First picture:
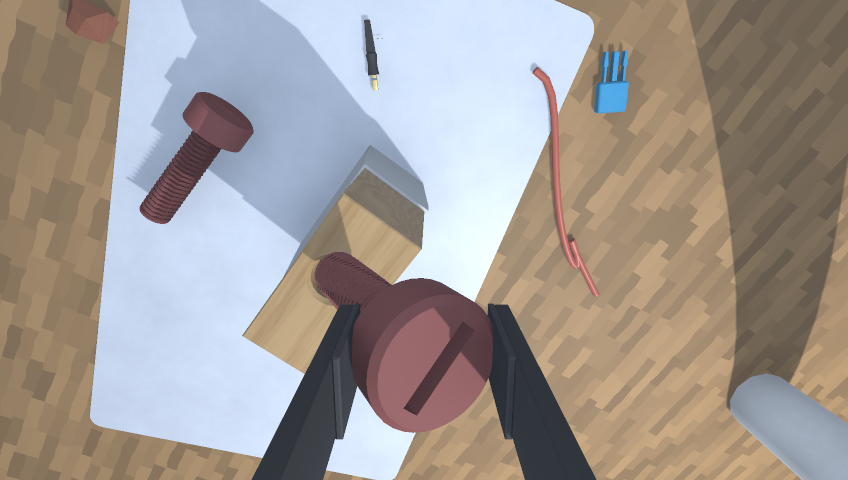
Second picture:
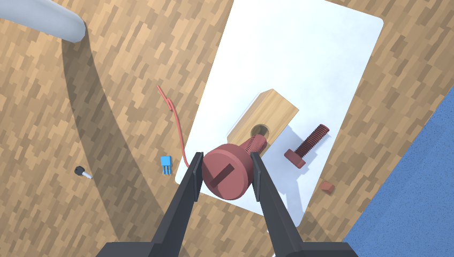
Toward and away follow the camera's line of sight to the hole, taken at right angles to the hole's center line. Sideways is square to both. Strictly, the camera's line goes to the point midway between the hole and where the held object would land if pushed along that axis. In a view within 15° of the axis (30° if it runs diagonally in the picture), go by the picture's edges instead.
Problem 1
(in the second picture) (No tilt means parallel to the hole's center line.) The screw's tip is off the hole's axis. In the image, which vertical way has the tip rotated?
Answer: Up
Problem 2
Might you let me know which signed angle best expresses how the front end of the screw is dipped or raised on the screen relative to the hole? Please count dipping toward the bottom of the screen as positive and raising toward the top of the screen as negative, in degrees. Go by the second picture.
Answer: -5°
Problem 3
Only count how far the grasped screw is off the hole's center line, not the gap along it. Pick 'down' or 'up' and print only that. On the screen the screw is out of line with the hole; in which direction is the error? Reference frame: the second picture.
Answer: down
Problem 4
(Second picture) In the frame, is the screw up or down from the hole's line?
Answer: It's down from the line in the frame.
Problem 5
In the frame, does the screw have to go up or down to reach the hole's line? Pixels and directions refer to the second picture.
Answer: It has to go up in the frame.
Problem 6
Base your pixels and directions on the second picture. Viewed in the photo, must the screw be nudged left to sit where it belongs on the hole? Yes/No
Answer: No
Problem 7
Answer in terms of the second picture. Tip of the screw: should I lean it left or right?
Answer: Left.
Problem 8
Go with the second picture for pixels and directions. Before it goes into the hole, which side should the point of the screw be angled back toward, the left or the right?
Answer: It should be angled back toward the left.
